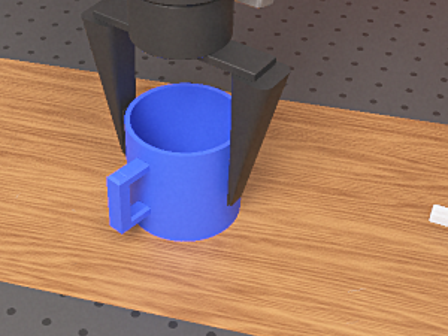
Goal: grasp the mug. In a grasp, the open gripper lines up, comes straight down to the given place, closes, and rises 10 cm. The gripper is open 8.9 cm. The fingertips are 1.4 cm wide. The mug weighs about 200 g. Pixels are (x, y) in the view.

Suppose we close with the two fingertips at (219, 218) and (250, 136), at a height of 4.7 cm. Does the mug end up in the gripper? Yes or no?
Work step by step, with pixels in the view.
Way in: clear.
The fingers overlap it by 3.1 cm from their tips.
They only catch its edge, so the first finger pushes it aside.
Answer: No
